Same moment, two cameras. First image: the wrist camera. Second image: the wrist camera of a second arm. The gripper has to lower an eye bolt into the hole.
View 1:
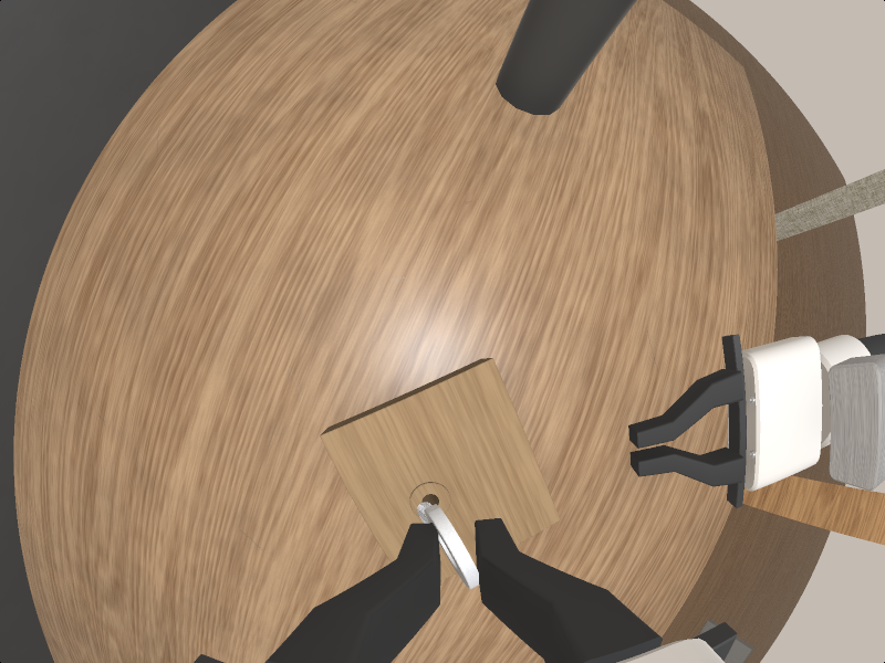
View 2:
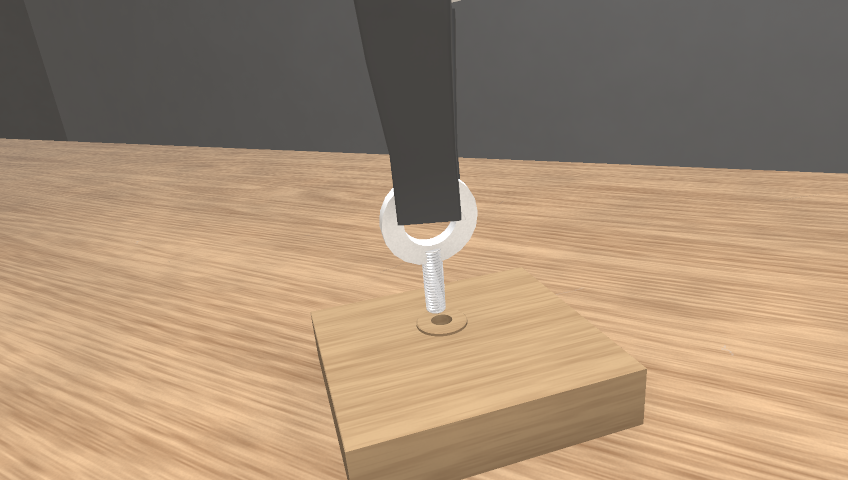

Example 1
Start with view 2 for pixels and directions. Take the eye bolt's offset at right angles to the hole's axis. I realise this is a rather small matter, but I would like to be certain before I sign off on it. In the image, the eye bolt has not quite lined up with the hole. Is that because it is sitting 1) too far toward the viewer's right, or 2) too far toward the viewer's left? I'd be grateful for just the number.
2

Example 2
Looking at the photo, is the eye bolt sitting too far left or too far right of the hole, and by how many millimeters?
Too far left, 1.8 mm

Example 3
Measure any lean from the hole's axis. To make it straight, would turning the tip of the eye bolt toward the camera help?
Yes

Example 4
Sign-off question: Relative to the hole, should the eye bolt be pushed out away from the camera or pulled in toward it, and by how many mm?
In toward the camera, 3.6 mm
